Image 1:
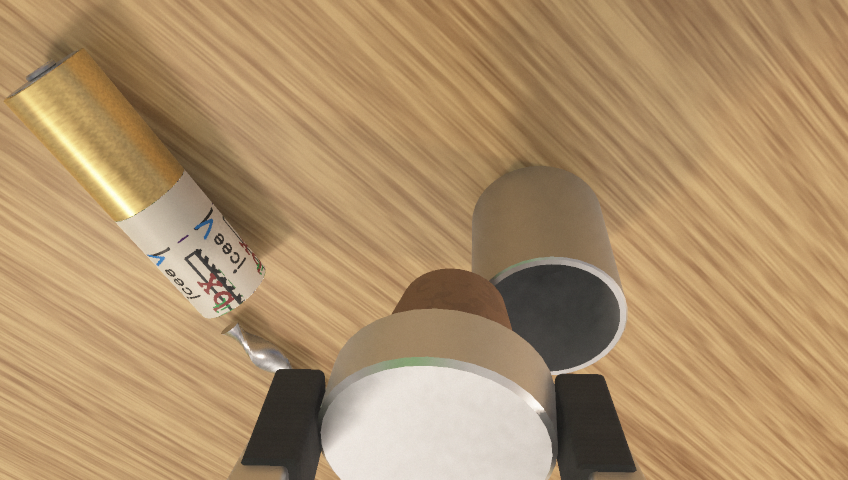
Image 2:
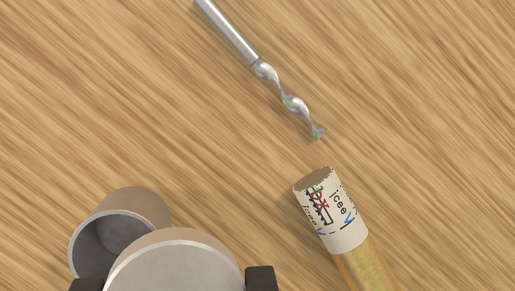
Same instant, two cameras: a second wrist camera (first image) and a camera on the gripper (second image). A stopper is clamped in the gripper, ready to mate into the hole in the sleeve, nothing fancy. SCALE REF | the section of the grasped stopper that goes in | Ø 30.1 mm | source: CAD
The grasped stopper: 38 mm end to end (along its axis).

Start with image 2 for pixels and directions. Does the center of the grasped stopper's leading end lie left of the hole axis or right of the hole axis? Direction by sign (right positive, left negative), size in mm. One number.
21
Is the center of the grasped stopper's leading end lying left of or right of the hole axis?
right
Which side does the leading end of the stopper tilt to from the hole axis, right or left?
left
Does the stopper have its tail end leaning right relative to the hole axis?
yes
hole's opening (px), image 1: x=548, y=320
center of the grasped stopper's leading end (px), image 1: x=453, y=310
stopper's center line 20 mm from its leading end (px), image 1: x=444, y=376
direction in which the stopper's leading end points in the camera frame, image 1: [0.10, -0.56, 0.82]
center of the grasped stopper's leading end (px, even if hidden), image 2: x=175, y=261
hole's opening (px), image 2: x=116, y=255
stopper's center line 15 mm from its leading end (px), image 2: x=175, y=278
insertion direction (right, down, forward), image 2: [-0.14, -0.13, 0.98]
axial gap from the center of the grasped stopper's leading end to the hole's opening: 2 mm
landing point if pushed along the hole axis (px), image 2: x=175, y=259
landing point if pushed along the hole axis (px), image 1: x=453, y=305
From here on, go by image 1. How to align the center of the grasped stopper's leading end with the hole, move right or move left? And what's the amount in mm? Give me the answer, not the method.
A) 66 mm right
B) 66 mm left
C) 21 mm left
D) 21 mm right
D
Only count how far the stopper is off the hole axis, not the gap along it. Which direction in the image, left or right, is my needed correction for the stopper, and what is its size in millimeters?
Right, 21 mm
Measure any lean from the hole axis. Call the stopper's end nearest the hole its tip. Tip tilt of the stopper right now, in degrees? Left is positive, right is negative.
-3°
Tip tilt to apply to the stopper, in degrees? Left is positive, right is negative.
+3°
